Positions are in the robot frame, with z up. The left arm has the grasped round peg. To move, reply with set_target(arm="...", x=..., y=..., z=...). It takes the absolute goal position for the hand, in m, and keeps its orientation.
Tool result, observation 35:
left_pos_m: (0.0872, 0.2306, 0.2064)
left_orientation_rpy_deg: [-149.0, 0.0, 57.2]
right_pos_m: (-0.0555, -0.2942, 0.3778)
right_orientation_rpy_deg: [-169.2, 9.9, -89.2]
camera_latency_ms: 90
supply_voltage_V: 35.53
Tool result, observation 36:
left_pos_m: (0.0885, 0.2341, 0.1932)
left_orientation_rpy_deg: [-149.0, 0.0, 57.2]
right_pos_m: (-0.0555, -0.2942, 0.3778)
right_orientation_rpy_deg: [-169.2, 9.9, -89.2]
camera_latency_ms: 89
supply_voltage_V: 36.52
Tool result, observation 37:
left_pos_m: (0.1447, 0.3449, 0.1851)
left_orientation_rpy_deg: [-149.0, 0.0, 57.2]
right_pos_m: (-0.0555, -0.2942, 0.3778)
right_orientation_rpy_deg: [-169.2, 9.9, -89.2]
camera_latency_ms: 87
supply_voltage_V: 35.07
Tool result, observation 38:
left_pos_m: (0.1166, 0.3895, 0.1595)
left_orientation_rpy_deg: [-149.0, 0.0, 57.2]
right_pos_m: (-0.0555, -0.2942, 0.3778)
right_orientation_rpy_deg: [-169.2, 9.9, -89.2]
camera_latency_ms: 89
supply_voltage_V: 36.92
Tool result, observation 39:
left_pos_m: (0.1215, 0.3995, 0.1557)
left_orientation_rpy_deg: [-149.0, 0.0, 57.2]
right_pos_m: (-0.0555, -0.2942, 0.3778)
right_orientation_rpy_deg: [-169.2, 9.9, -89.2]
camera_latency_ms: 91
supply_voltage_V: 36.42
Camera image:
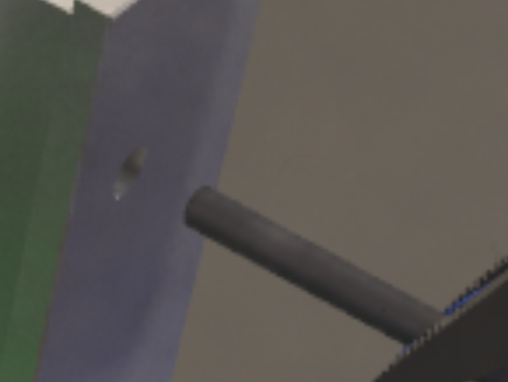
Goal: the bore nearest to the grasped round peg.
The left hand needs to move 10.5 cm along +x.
set_target(arm="left", x=0.2265, y=0.3995, z=0.1557)

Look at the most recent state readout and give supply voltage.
36.42 V
